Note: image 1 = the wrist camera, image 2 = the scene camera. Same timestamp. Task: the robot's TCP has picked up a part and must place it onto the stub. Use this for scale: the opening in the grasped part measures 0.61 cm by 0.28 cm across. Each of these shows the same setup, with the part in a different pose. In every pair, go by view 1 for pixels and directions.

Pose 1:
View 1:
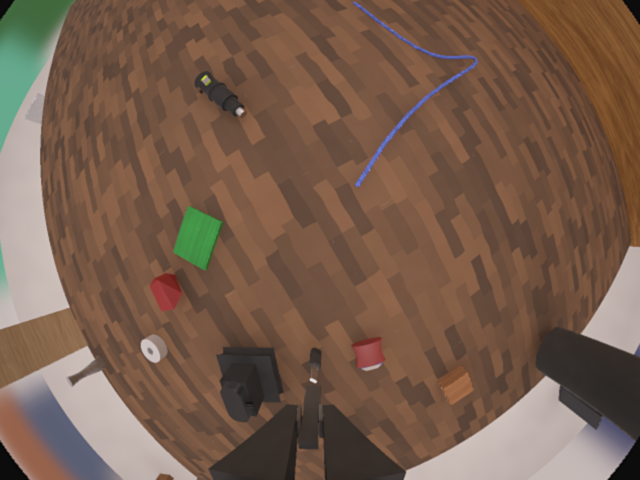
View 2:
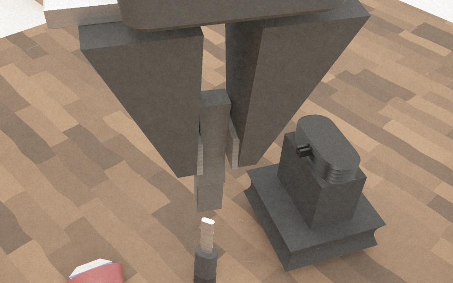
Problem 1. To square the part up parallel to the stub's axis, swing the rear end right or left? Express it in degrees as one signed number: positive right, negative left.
0

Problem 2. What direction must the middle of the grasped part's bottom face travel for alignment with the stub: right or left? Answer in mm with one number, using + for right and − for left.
-0.7

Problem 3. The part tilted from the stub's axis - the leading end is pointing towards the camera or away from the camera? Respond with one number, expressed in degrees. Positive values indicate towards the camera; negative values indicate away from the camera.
0

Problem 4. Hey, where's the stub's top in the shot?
(313, 380)

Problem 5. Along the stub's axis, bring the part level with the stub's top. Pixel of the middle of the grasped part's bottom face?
(314, 379)

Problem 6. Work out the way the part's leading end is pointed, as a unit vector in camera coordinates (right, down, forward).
[0.03, -0.02, 1.00]

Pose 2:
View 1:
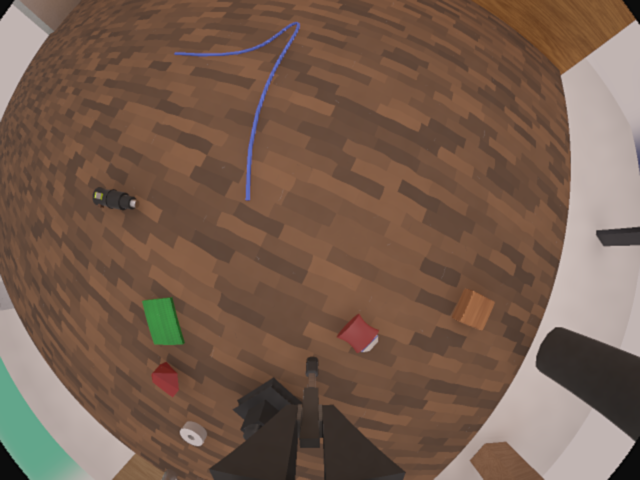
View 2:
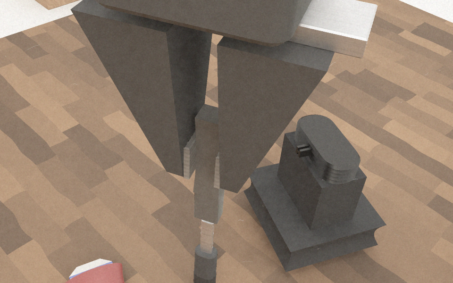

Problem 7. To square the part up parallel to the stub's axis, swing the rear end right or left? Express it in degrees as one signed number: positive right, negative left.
0

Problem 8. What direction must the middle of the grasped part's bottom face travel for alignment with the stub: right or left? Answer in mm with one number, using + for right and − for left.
0.0

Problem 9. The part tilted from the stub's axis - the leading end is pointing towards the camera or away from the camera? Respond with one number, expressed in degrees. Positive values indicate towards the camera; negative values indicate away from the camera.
0

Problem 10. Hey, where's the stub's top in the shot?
(311, 388)

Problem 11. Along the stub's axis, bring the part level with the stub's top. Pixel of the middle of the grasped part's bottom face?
(311, 388)

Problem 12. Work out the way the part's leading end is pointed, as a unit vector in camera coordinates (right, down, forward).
[-0.01, 0.05, 1.00]

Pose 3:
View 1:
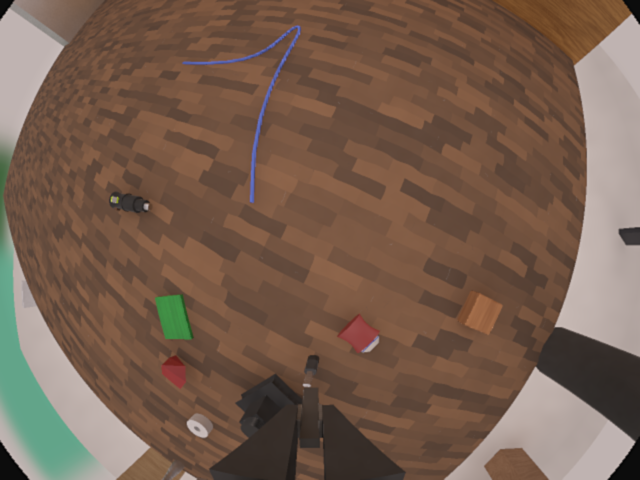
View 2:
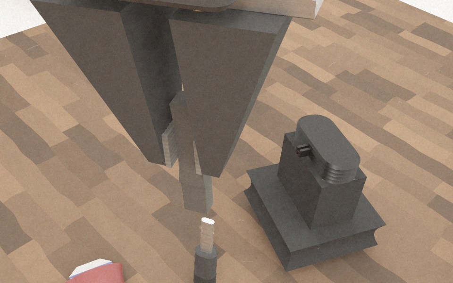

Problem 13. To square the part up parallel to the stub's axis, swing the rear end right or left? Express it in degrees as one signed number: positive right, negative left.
-6

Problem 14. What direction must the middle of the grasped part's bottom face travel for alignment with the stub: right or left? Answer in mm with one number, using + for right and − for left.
-4.3

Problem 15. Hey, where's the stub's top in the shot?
(306, 385)

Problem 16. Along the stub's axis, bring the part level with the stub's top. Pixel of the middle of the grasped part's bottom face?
(312, 385)

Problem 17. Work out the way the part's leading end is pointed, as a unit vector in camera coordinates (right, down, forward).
[-0.01, 0.05, 1.00]

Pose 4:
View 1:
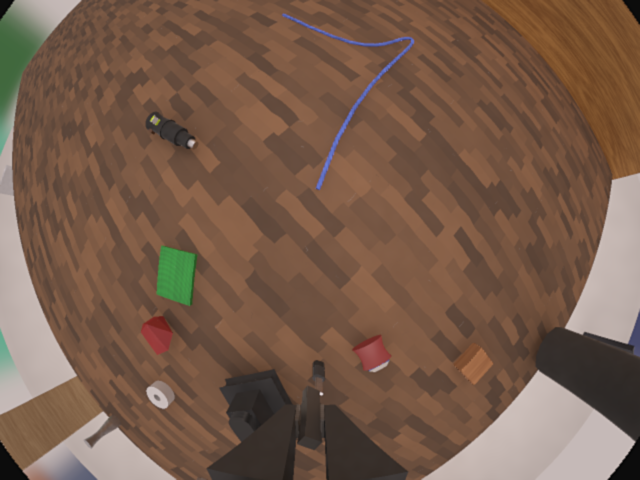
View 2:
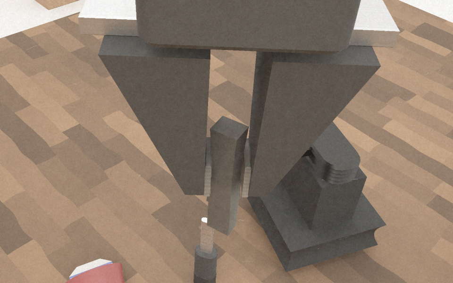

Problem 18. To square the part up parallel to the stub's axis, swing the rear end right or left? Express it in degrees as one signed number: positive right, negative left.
0

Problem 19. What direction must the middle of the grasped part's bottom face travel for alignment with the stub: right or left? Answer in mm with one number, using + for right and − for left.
5.8

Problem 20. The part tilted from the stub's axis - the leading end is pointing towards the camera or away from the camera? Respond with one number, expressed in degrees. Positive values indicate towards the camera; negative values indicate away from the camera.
0

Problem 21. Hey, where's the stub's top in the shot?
(319, 393)

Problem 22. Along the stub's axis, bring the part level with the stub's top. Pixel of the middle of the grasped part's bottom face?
(311, 391)

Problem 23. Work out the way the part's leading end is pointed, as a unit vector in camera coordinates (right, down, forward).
[-0.01, 0.05, 1.00]
